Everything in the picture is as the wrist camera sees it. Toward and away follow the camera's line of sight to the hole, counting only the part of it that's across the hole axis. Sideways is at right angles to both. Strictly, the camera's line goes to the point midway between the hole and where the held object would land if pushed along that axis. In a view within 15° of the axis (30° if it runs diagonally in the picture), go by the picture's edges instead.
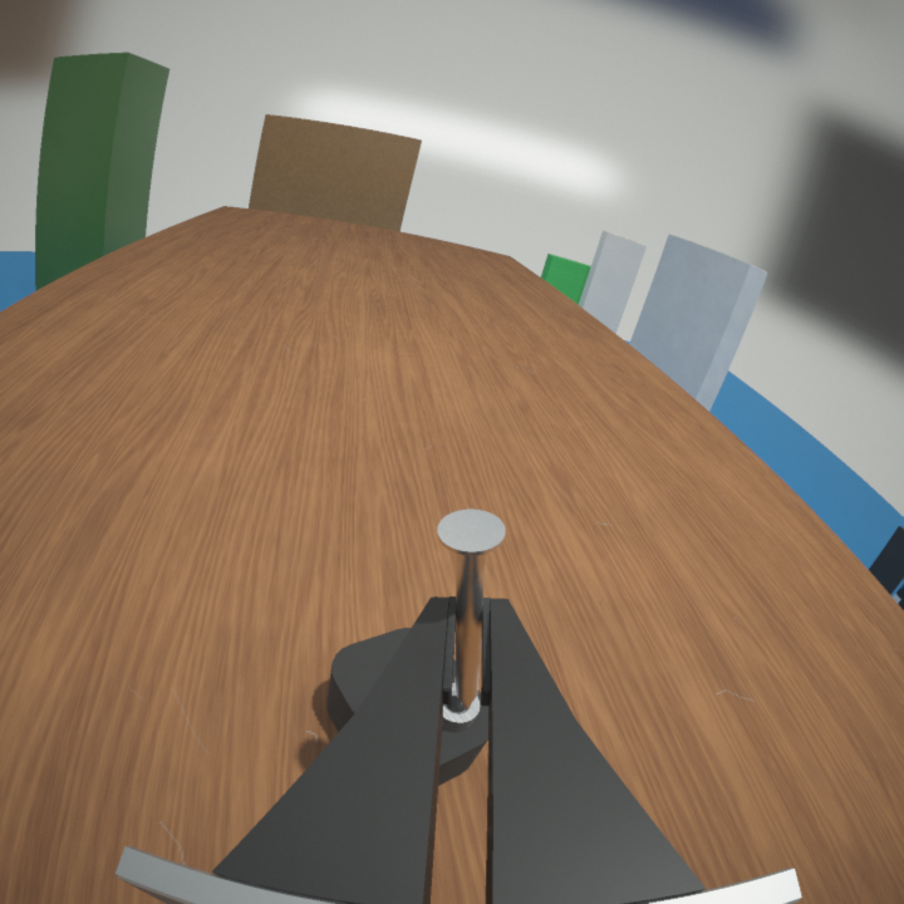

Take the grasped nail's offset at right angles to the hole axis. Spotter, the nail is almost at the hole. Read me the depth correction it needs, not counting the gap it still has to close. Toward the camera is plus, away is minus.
-10.1 mm
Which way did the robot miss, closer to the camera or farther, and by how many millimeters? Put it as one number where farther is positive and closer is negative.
-10.1 mm
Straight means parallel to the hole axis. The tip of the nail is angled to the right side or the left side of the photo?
It is angled to the right side.
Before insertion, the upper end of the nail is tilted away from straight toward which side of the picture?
Left
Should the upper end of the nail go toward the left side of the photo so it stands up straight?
No
